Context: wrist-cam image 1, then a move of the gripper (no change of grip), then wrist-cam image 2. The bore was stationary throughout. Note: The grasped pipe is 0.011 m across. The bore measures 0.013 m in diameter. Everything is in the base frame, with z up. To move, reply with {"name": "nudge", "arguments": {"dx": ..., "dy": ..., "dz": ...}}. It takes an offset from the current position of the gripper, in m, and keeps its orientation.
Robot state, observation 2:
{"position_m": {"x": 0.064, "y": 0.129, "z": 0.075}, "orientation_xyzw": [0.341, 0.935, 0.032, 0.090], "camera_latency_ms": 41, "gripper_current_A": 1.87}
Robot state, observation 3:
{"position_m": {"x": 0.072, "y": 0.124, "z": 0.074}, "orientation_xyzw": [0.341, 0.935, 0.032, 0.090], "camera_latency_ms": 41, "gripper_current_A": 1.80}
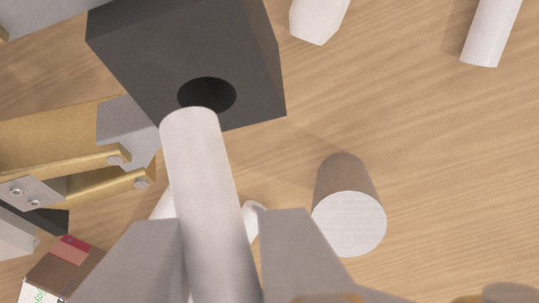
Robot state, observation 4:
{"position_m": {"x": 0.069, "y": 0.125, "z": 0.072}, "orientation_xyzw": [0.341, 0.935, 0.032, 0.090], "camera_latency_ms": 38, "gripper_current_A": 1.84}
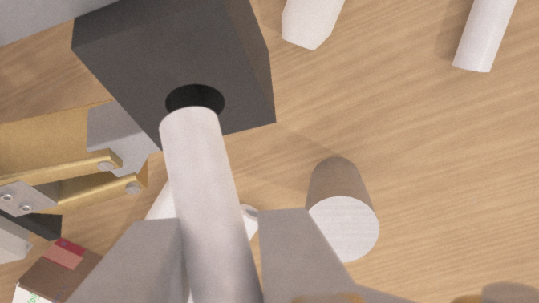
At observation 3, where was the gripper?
{"x": 0.072, "y": 0.124, "z": 0.074}
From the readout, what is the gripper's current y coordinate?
0.125
